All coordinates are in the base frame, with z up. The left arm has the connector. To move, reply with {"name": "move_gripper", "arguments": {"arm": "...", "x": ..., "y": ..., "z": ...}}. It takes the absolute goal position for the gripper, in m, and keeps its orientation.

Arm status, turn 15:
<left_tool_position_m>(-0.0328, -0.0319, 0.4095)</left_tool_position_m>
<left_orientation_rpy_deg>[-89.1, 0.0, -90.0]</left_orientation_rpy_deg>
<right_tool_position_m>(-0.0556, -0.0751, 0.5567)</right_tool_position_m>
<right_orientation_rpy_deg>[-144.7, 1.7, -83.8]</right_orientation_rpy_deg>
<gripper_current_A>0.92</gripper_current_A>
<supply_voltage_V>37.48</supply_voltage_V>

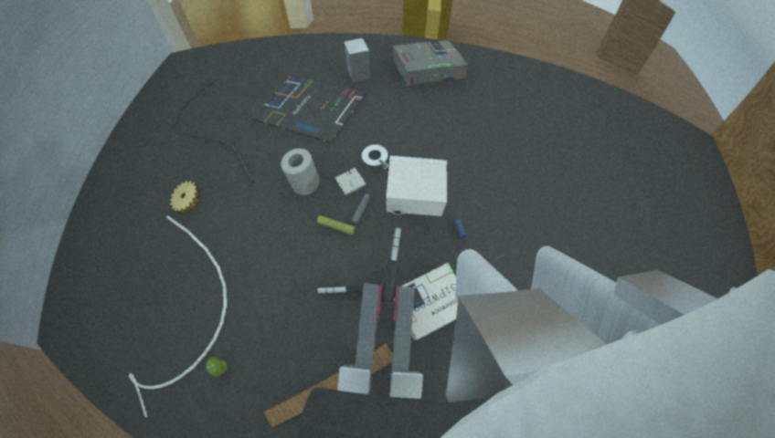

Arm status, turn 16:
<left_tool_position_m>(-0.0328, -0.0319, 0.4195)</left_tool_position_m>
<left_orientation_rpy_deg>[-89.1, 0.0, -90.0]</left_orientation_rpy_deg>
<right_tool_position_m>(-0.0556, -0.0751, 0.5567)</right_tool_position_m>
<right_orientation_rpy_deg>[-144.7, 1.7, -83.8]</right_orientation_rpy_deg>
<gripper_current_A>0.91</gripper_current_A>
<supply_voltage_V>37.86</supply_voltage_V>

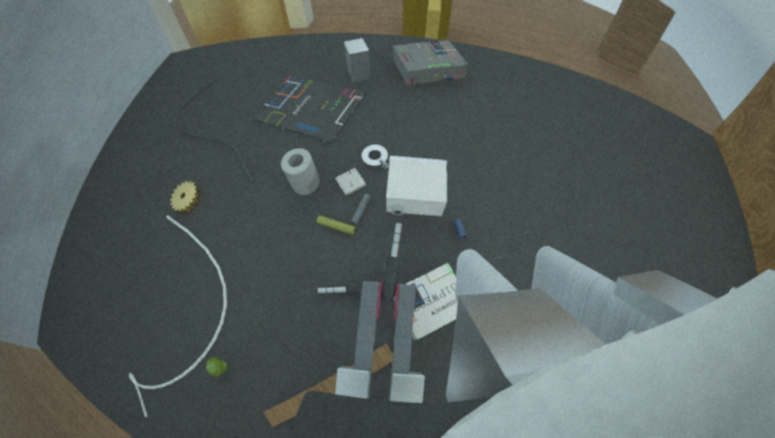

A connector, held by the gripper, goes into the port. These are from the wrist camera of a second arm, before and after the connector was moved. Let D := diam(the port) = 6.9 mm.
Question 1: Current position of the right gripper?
(-0.0556, -0.0751, 0.5567)
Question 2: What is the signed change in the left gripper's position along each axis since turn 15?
(0.0000, 0.0000, 0.0100)
